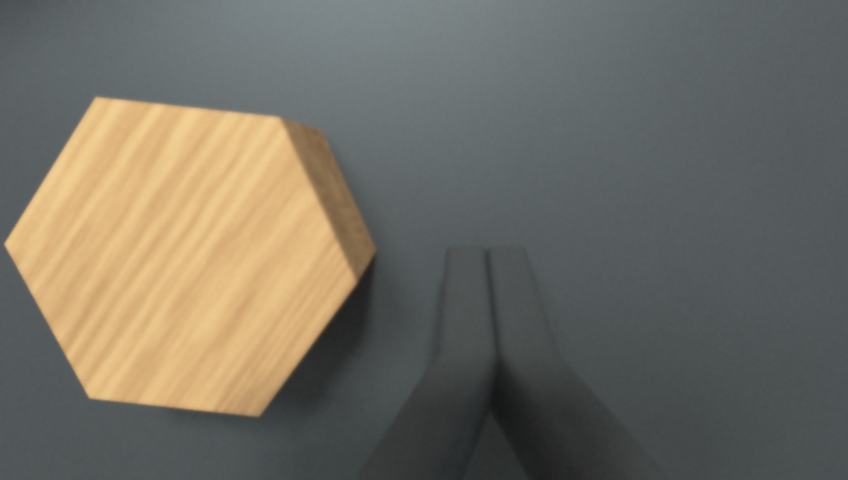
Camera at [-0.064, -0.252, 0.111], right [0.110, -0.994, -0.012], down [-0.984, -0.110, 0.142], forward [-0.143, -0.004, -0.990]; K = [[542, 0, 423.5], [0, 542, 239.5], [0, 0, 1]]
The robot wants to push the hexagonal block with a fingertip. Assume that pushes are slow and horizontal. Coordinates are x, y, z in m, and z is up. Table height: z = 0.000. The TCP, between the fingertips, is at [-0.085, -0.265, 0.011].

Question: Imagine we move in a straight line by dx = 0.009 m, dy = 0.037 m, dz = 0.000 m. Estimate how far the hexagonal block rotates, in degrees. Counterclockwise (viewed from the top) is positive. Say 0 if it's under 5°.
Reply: 15
